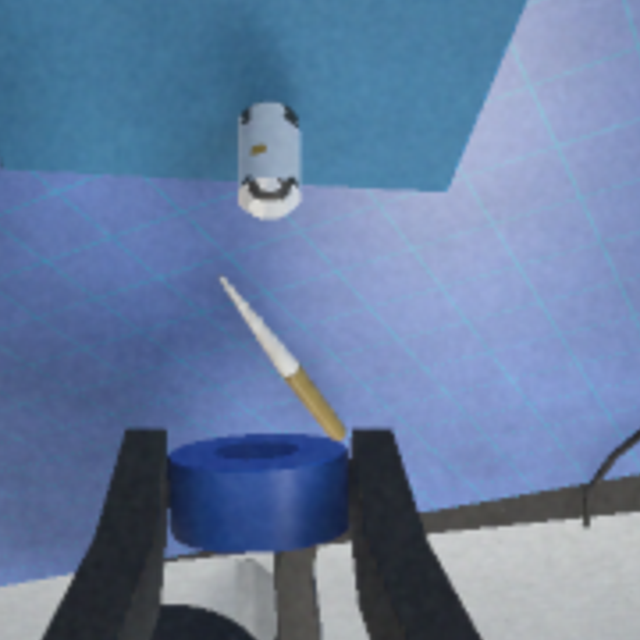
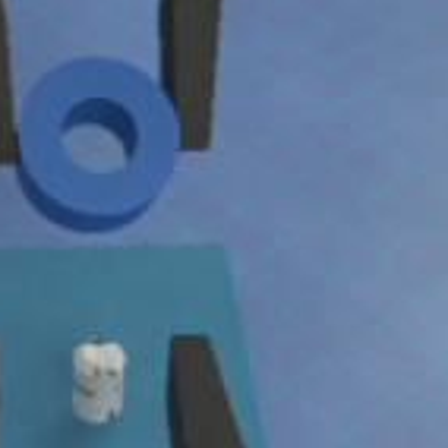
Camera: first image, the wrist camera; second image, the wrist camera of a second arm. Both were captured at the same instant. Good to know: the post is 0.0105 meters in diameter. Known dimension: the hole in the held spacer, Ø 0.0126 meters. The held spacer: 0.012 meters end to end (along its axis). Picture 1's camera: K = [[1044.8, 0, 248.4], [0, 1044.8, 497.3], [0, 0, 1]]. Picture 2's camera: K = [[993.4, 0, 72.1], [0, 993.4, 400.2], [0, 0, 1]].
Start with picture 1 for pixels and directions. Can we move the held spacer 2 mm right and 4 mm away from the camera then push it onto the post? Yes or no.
No. Swing the held spacer's rear end 2° left and 34° towards the camera, pivoting on its leading end. Then make that move, and slide it straight on.
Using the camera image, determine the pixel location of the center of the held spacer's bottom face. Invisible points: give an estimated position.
(256, 450)
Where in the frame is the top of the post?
(269, 207)
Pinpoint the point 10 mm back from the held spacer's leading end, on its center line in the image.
(260, 516)
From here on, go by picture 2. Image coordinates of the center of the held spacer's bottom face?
(89, 159)
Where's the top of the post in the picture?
(99, 351)
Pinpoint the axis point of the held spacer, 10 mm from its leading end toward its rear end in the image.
(98, 138)
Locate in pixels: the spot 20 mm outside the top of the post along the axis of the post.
(101, 279)
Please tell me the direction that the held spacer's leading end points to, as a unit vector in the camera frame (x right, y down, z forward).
[-0.12, 0.10, 0.99]
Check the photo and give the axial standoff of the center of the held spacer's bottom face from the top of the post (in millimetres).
45
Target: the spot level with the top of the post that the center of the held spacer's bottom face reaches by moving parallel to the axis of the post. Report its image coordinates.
(86, 338)
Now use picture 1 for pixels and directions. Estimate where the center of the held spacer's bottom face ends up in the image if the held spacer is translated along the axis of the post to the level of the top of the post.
(256, 192)
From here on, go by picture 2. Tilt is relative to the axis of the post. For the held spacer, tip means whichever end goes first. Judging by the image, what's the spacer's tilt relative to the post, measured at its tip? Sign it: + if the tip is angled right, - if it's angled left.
-8°
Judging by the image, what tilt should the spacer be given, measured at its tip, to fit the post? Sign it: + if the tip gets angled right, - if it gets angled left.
8°
